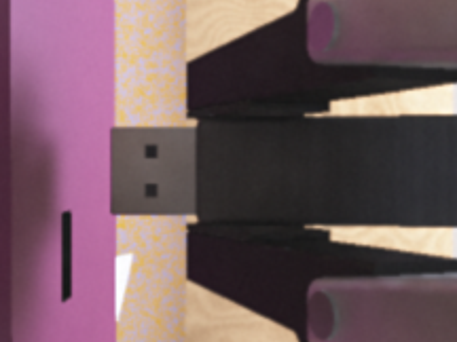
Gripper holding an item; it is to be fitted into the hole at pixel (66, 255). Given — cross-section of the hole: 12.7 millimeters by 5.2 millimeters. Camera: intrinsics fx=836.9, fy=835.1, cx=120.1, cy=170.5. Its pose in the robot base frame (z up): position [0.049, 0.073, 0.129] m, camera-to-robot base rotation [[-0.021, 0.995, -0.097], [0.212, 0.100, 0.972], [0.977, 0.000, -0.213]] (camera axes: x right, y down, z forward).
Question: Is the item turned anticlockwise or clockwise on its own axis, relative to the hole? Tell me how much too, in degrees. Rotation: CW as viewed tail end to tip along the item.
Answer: 1.0° clockwise
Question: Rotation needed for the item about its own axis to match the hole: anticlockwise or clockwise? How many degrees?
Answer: 1.0° anticlockwise
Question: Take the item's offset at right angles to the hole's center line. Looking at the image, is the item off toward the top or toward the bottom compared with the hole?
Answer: It's off toward the top of the image.
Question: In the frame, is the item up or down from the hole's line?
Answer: It's up from the line in the frame.
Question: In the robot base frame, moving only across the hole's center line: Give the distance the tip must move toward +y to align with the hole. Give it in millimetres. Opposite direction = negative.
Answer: +2
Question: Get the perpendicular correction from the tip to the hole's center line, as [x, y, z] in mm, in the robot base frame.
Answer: [11.9, 2.0, 0.0]
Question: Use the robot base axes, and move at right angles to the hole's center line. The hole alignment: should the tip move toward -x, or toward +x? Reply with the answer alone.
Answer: +x
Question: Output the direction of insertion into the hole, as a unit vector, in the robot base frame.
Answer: [0.00, 0.00, -1.00]
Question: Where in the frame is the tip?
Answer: (113, 171)
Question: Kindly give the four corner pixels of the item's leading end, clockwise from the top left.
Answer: (110, 126), (117, 128), (117, 213), (110, 215)
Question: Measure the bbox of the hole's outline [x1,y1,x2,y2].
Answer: [61, 209, 71, 303]
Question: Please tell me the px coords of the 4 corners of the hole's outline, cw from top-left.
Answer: (61, 212), (71, 209), (71, 297), (61, 303)
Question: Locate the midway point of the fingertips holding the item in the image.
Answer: (222, 171)
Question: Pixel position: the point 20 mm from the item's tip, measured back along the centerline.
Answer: (259, 171)
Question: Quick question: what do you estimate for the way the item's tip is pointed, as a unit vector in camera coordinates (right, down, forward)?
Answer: [-0.98, 0.00, 0.21]
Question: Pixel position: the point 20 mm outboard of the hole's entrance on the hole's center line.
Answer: (208, 259)
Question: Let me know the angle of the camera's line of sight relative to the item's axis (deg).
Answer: 77.2
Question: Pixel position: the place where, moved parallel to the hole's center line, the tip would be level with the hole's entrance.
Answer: (65, 171)
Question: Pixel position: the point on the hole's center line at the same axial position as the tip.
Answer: (115, 256)
